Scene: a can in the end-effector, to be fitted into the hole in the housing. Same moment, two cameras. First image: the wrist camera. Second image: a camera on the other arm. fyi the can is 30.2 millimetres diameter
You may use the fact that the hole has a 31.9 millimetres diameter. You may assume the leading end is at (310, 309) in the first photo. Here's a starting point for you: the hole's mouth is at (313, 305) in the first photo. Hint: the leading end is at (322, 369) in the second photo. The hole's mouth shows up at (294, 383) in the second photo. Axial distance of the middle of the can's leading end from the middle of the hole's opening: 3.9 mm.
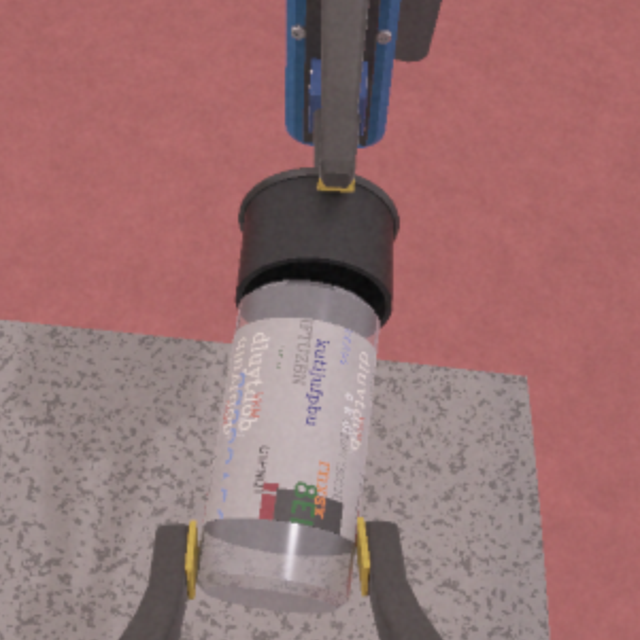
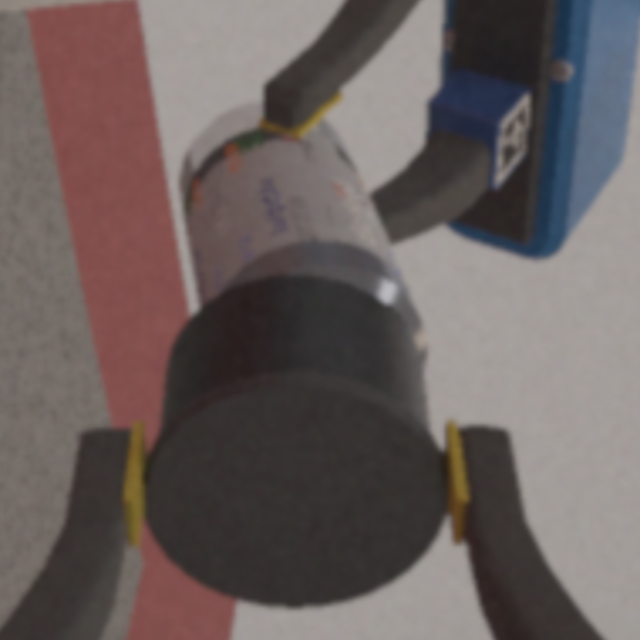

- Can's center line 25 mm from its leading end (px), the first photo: (295, 418)
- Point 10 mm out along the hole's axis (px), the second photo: (294, 340)
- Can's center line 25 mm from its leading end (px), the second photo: (296, 282)
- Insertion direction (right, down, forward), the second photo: [0.02, 0.48, -0.88]
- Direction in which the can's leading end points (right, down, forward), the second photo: [0.16, 0.41, -0.90]
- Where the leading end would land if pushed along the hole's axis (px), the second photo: (323, 386)
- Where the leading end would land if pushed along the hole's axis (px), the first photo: (311, 295)

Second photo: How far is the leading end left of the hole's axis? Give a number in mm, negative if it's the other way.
-3.8

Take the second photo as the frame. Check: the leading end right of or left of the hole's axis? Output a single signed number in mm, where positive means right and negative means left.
3.8

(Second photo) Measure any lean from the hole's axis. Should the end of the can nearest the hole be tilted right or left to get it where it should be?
left

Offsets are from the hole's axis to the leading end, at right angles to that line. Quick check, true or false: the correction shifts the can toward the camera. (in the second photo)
True

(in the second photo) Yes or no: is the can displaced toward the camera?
No

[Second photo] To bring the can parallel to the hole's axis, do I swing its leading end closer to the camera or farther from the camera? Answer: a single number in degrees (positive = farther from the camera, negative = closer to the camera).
3.8

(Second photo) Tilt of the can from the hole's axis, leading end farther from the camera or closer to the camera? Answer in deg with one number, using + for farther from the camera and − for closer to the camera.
-3.8

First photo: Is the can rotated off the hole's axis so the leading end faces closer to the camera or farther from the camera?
Closer
